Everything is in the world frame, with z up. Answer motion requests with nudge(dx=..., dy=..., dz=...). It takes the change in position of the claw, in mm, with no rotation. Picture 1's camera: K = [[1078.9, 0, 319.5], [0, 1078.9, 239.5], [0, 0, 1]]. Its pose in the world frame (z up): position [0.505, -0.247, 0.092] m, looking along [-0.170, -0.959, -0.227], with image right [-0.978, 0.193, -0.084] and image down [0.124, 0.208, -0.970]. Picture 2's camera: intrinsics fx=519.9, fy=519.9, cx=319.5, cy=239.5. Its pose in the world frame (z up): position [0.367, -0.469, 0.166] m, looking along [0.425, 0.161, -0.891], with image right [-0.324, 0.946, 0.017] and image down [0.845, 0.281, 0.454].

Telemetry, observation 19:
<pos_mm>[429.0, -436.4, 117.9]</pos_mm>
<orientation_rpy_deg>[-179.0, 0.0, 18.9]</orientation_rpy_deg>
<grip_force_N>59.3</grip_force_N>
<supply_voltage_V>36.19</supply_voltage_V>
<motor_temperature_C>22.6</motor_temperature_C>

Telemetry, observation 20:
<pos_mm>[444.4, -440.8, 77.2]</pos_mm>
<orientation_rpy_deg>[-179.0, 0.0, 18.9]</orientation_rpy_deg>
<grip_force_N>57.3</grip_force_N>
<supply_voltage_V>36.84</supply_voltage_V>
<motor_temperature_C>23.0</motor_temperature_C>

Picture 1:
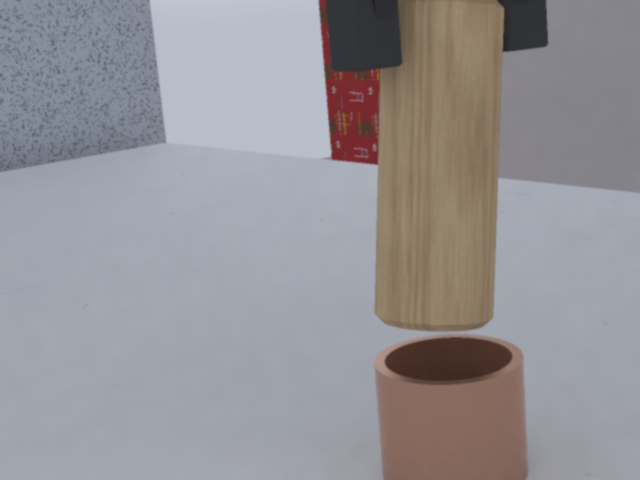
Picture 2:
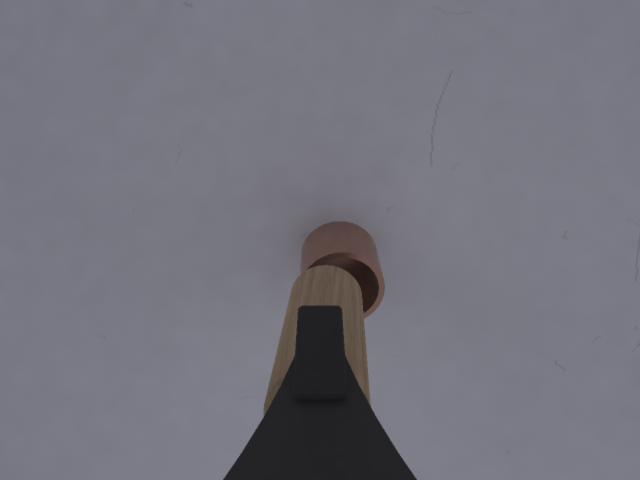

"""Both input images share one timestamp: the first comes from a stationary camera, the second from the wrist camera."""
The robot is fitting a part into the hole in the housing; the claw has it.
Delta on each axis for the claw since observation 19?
[15.4, -4.4, -40.7]
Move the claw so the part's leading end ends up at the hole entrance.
nudge(dx=-0.8, dy=5.4, dz=-5.5)
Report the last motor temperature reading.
23.0 C
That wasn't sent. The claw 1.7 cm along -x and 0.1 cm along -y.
nudge(dx=-17.0, dy=-1.0, dz=0.0)
